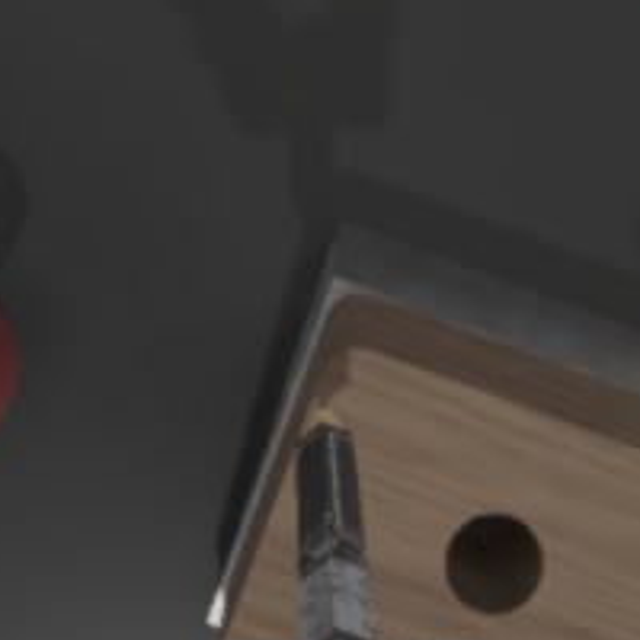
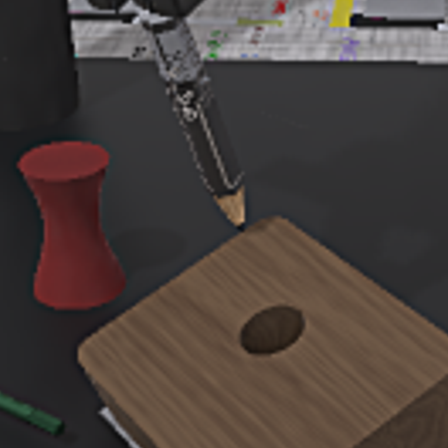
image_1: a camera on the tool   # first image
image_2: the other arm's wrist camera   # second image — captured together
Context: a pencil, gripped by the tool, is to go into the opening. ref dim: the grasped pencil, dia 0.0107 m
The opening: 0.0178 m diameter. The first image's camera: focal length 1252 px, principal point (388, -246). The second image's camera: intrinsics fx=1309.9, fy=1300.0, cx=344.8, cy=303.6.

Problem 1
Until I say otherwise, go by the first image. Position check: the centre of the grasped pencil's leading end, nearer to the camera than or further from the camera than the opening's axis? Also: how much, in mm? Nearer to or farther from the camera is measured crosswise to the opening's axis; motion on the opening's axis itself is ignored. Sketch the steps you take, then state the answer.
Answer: The first image: leading end at (322, 406), opening at (494, 563)
The second image: leading end at (242, 231), opening at (272, 330)
Let g be the gap along the axis, d the offset away from the first image's camera, and s the offset to the right in the first image
s ≈ -28.4 mm
In the first image it looks -27.9 mm out along the axis: 0.52 g + 0.85 d + 0.09 s = -27.9
In the second image it looks 28.3 mm out along the axis: 0.76 g - 0.44 d - 0.49 s = 28.3
Solving: g = 1.2 mm, d = -30.6 mm
Answer: 30.6 mm nearer

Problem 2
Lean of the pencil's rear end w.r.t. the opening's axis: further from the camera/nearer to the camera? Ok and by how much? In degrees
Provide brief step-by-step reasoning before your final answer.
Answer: Leading end at (322, 406)
50 mm back along its center line: (334, 576)
If it were straight, that would be at (312, 582)
The difference has a component of 4.0 px nearer to the camera
At about 7.42 px/mm, that's 4.0 / 7.42 = 0.5 mm
Its rear end leans asin(0.5 / 50) = 1° that way, so its leading end points further from the camera
Answer: 1° nearer
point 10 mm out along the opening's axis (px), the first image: (500, 599)
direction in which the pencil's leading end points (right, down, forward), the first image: [-0.08, 0.05, 1.00]
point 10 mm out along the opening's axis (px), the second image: (259, 302)
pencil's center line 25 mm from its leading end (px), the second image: (217, 162)
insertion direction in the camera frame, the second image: [0.28, 0.70, 0.66]
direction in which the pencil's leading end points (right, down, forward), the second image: [0.22, 0.70, 0.68]
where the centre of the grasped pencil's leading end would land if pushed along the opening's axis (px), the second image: (244, 235)
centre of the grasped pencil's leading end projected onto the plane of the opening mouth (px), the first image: (323, 402)
